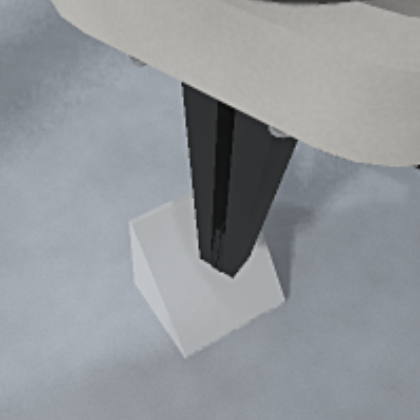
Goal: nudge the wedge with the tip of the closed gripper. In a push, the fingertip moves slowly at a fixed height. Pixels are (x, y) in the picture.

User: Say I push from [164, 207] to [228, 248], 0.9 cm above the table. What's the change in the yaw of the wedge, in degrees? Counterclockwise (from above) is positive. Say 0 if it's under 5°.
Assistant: -34
